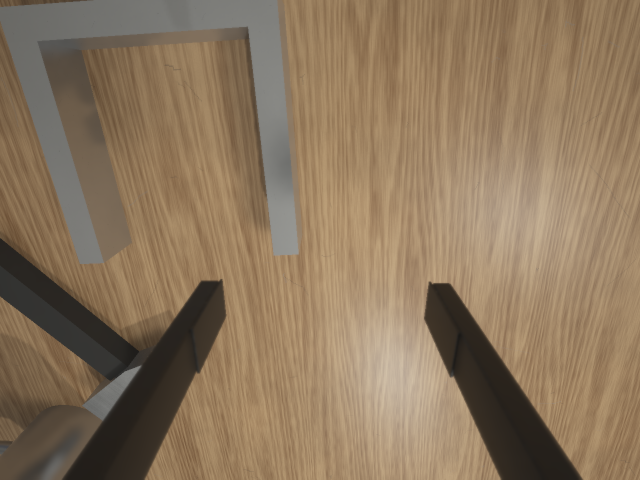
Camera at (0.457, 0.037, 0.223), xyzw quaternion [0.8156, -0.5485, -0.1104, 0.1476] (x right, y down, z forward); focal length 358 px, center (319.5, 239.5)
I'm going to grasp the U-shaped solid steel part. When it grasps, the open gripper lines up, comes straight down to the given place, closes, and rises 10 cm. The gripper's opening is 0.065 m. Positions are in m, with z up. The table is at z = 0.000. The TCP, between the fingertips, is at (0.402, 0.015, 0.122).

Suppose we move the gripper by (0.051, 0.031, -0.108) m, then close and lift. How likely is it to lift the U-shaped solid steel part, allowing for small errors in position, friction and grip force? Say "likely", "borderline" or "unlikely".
borderline
